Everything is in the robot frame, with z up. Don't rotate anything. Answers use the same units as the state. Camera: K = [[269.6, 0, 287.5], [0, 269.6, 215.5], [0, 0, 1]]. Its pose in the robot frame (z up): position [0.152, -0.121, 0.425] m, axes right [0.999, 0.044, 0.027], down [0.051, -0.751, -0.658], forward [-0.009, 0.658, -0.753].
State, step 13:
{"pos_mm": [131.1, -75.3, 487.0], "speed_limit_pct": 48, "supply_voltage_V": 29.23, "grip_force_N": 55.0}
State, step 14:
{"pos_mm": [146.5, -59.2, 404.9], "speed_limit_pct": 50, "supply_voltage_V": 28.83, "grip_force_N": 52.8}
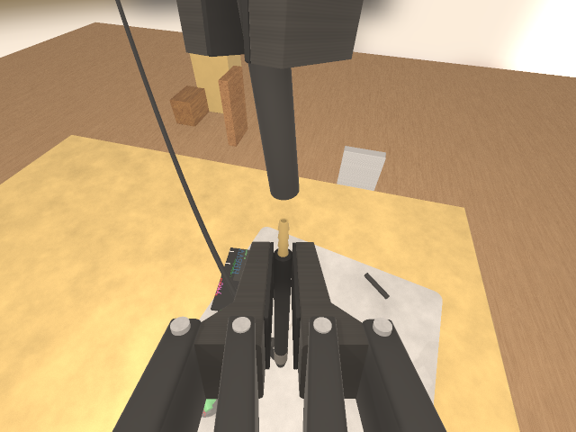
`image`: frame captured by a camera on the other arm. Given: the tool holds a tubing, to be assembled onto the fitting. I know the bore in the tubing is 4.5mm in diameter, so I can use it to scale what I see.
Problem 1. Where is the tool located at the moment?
[146.5, -59.2, 404.9]

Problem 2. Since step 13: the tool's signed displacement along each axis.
[15.4, 16.1, -82.1]

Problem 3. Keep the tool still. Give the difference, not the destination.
[0.0, 0.0, 0.0]

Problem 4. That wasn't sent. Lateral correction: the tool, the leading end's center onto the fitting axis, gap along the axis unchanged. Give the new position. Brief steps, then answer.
Now at [146.5, -59.2, 404.9]
Move by [-0.2, 3.0, -0.6]
x: 146.5 - 0.2 = 146.3
y: -59.2 + 3.0 = -56.2
z: 404.9 - 0.6 = 404.3
=> [146.3, -56.2, 404.3]
